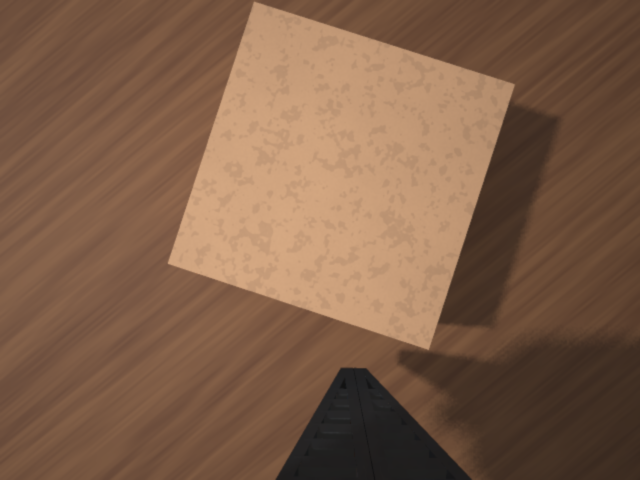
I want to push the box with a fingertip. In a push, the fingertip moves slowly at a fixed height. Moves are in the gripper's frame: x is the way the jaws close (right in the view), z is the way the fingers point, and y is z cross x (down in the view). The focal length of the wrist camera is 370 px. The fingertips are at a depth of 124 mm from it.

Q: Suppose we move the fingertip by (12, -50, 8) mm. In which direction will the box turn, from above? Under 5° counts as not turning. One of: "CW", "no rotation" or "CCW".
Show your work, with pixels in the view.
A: The push goes from (353, 375) to (389, 225).
In the view, it goes mostly up.
The center of mass is at (338, 185). Projected to the push's height, it's at (339, 181).
The push's line passes right of the center of mass.
Pushing up, right of the center of mass, turns it counterclockwise.
Answer: CCW

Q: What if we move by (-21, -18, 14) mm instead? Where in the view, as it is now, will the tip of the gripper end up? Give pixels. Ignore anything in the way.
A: (293, 309)

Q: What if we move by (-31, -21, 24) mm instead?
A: (271, 292)

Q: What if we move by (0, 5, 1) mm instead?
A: (352, 388)
